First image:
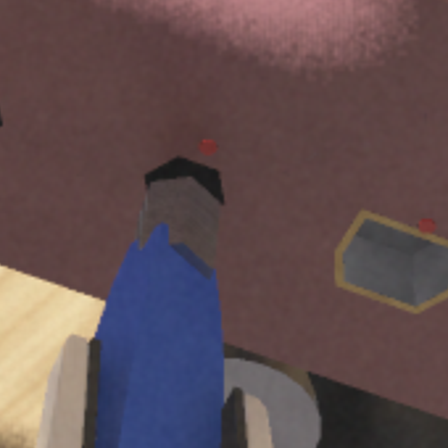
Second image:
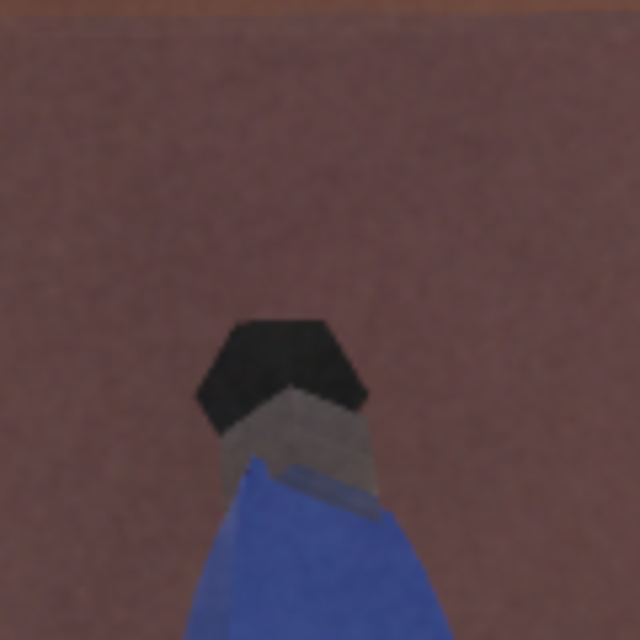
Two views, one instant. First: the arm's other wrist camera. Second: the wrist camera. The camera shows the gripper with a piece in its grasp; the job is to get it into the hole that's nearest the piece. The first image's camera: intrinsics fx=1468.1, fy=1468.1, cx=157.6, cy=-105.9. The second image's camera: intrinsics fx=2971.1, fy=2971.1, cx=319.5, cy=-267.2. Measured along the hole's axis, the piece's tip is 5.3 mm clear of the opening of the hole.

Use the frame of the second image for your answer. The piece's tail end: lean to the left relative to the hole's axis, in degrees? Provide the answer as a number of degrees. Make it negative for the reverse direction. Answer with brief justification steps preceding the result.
Tip at (298, 462)
10 mm back along its center line: (304, 538)
If it were straight, that would be at (297, 531)
The difference has a component of 7.9 px to the right
At about 19.08 px/mm, that's 7.9 / 19.08 = 0.4 mm
Its tail end leans asin(0.4 / 10) = 2° that way, so its tip points to the left
Answer: -2
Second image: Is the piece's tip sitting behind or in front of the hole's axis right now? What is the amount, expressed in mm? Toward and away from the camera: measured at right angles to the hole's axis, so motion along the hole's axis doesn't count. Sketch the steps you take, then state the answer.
The second image: tip at (298, 462), hole at (281, 395)
The first image: tip at (180, 206), hole at (184, 189)
Let g be the gap along the axis, d the offset away from the second image's camera, and s the offset to the right in the second image
s ≈ 1.1 mm
In the second image it looks 3.6 mm out along the axis: 0.33 g + 0.94 d - 0.01 s = 3.6
In the first image it looks 1.9 mm out along the axis: 0.67 g - 0.7 d - 0.25 s = 1.9
Solving: g = 5.3 mm, d = 2.0 mm
Answer: 2.0 mm behind
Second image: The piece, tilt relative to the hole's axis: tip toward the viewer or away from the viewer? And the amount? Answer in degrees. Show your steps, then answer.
Tip at (298, 462)
10 mm back along its center line: (304, 538)
If it were straight, that would be at (297, 531)
The difference has a component of 7.7 px away from the viewer
At about 18.36 px/mm, that's 7.7 / 18.36 = 0.4 mm
Its tail end leans asin(0.4 / 10) = 2° that way, so its tip points toward the viewer
Answer: 2° toward
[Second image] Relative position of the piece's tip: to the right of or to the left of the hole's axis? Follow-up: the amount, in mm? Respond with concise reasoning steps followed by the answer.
Tip at (298, 462), hole at (281, 395)
Gap along the axis ≈ 5.3 mm
Pushed straight in, it lands at (299, 429)
Its miss has a component of 18.3 px to the right
Scale that way ≈ 17.39 px/mm
Offset = 18.3 / 17.39 = 1.1 mm
Answer: 1.1 mm right
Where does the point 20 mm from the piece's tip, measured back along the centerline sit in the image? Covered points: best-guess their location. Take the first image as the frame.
(161, 337)
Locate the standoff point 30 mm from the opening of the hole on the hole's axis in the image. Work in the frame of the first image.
(163, 398)
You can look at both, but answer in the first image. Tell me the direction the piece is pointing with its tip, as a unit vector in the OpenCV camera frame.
[0.10, -0.46, 0.88]
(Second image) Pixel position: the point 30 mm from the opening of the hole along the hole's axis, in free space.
(273, 607)
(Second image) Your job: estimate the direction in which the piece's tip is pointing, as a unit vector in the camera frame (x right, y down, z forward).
[-0.04, -0.16, 0.99]
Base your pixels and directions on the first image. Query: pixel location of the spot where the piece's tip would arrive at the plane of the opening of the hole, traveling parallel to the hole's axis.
(183, 174)
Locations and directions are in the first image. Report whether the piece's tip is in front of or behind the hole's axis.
in front
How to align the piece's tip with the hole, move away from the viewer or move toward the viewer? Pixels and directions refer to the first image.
away
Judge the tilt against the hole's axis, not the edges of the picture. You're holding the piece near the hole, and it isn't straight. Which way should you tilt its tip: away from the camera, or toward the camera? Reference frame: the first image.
toward
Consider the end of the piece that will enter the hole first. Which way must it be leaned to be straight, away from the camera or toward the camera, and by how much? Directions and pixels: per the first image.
Toward the camera, 3°
